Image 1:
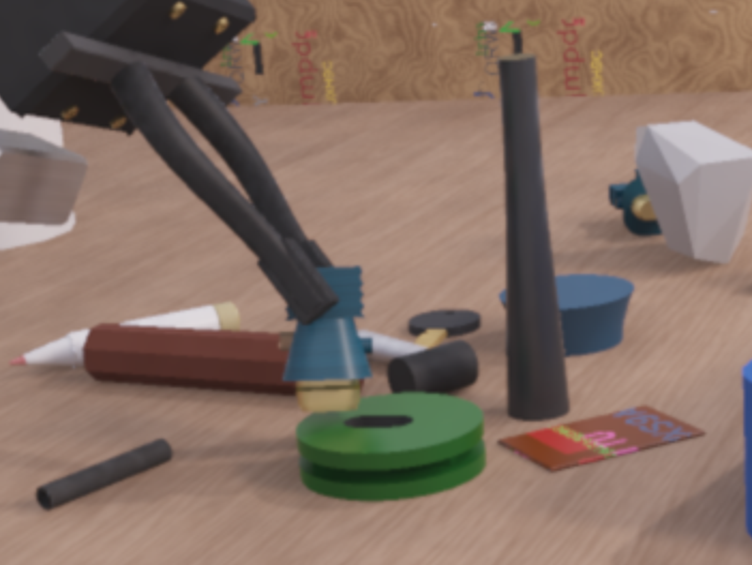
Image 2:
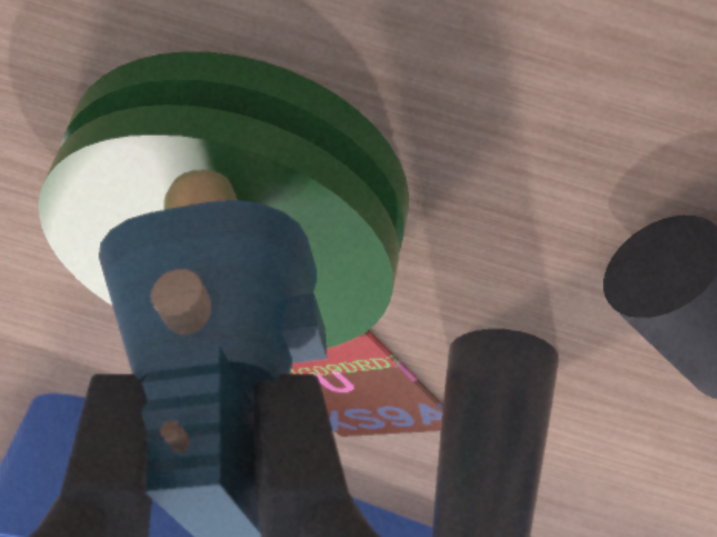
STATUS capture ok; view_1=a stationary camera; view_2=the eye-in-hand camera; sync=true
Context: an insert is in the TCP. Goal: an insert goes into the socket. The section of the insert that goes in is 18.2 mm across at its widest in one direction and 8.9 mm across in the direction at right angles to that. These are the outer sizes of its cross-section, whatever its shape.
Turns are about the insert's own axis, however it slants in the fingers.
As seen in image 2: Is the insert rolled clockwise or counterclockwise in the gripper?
Counterclockwise
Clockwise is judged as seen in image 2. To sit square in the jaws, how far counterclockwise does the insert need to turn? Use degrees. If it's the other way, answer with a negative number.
-16
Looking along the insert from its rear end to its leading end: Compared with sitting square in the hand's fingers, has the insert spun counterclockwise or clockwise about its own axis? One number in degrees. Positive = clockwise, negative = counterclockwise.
-16
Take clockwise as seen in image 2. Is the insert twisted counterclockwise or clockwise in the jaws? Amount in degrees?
16° counterclockwise
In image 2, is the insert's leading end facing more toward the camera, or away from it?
Away
